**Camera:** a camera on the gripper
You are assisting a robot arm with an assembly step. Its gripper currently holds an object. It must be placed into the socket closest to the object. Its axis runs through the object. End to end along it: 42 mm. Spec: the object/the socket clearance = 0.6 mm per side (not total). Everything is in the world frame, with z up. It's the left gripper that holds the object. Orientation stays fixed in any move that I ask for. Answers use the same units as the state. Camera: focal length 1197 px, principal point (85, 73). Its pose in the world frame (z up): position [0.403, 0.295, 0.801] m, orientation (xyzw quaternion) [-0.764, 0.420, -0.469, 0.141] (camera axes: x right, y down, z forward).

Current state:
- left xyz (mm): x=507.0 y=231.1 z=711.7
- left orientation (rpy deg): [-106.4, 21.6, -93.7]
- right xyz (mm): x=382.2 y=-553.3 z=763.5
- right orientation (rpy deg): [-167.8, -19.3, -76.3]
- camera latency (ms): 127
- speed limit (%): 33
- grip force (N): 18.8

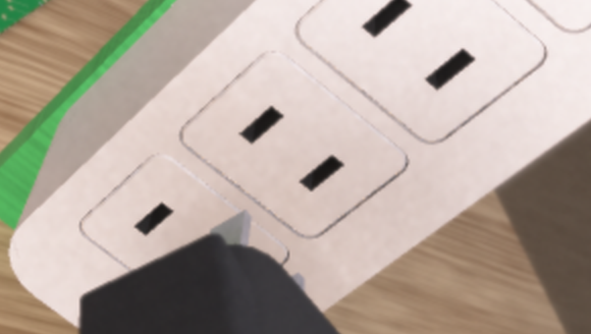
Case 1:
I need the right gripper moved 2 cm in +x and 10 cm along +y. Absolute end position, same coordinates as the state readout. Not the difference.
x=402.2 y=-453.3 z=763.5
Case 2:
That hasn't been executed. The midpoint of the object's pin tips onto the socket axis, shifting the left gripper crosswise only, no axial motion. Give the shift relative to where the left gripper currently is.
x=0.0 y=-0.2 z=4.9
